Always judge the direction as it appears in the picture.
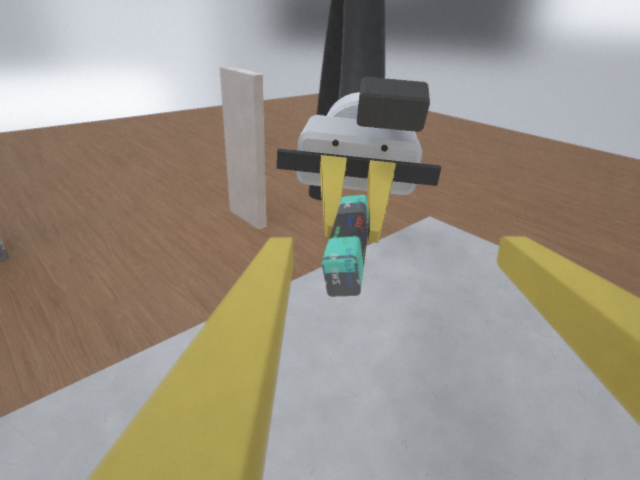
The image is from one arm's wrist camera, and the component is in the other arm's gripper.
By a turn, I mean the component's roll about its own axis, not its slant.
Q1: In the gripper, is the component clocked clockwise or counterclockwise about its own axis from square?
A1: Counterclockwise

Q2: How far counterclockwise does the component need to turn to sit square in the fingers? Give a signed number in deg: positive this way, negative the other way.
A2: -14
